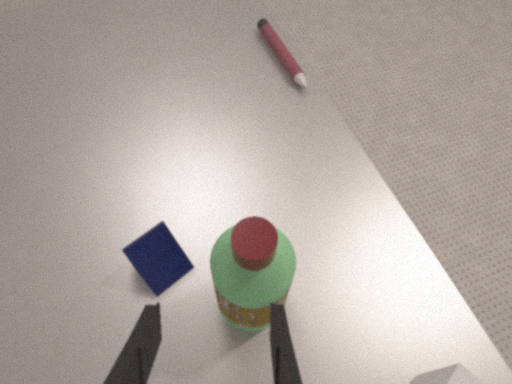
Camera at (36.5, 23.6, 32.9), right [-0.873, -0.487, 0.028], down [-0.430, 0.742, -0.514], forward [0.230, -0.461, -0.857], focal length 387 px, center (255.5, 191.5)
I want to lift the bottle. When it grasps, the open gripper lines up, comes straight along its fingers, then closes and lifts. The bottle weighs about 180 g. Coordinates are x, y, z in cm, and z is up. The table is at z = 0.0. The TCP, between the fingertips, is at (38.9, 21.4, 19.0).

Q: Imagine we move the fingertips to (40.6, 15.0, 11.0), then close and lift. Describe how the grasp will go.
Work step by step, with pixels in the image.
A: Open fingertips: (224, 242) and (286, 242)
Their height above the table: 11.0 cm
Way in: clear.
The fingers overlap it by 2.0 cm from their tips.
Width at the pads: 2.7 cm
Once gripped, the pads press on it head-on.
Weight: about 180 g
Center of mass: (252, 276)
The pads can hold that.
Answer: It's held firmly, and lifts cleanly.

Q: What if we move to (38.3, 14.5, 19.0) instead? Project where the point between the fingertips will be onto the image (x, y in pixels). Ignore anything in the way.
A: (314, 182)

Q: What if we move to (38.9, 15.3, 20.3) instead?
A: (297, 173)

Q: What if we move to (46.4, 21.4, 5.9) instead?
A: (135, 309)

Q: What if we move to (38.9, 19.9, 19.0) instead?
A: (238, 282)

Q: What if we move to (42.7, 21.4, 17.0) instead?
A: (141, 285)

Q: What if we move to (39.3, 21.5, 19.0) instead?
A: (204, 317)

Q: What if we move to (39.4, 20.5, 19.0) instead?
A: (219, 291)
